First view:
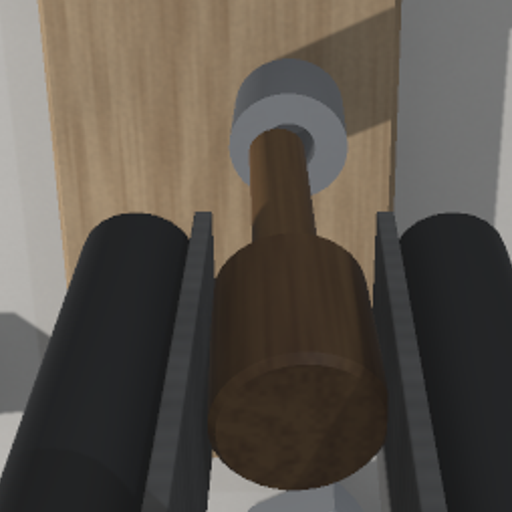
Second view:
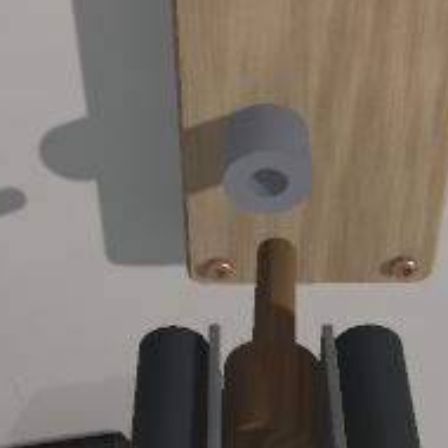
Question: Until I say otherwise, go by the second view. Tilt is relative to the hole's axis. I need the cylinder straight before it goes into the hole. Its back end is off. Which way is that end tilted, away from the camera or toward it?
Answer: Toward the camera.
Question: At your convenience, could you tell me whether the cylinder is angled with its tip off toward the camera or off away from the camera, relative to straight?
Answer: Away
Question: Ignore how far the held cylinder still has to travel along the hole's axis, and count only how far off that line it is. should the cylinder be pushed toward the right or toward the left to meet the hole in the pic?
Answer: toward the left
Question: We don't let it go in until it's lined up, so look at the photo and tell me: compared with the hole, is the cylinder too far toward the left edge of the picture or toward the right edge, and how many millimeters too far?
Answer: Toward the right edge, 0.8 mm
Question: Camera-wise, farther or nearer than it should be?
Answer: Farther
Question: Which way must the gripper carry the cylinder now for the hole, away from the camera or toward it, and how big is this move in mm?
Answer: Toward the camera, 4.3 mm.
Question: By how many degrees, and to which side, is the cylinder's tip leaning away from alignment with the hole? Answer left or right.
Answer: 4 degrees, right
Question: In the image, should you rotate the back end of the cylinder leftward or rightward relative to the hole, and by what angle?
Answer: Rightward, 4°
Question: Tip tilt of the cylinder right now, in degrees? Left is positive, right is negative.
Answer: -4°
